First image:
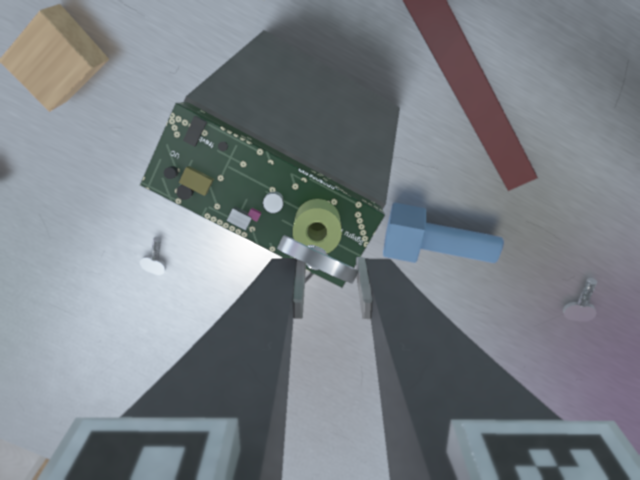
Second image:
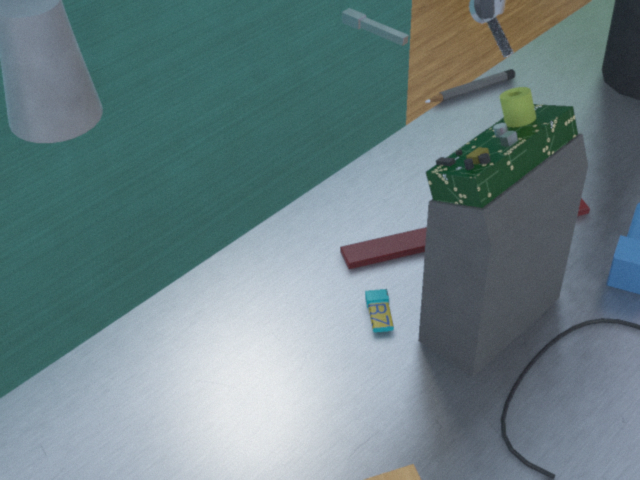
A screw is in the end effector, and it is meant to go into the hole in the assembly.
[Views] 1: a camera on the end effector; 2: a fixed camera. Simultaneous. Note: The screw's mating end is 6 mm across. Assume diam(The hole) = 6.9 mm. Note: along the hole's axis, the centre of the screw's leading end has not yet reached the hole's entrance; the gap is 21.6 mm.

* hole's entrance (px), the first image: (317, 232)
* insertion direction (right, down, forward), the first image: [0.01, -0.28, 0.96]
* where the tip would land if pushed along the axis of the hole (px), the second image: (516, 93)

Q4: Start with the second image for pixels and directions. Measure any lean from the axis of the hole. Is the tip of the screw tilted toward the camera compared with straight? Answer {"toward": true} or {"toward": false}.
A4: {"toward": true}

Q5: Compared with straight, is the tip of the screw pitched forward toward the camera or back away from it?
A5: The tip is pitched forward toward the camera.
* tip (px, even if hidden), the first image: (311, 254)
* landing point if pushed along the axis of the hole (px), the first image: (312, 235)
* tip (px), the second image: (508, 54)
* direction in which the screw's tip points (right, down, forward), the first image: [-0.08, -0.02, 1.00]

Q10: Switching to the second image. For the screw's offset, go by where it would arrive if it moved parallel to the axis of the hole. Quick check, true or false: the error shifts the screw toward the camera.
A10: True

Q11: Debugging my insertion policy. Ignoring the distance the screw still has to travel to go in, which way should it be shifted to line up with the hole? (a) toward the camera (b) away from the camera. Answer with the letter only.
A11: b
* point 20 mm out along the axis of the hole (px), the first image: (316, 249)
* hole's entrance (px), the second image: (514, 93)
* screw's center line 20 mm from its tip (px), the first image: (316, 258)
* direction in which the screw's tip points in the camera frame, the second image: [0.49, 0.84, 0.24]

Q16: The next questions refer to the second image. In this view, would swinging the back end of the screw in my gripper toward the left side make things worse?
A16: Yes

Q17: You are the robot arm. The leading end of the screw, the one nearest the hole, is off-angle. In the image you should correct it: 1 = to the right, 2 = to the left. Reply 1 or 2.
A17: 2
